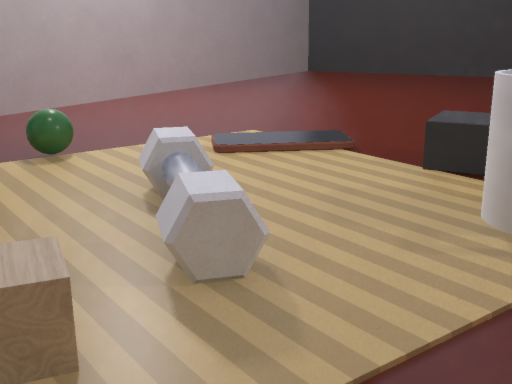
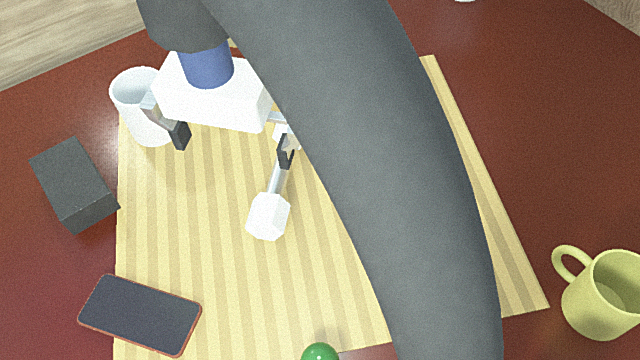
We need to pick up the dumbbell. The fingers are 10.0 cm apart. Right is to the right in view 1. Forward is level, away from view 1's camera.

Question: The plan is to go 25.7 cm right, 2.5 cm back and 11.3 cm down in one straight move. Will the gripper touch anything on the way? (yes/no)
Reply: no
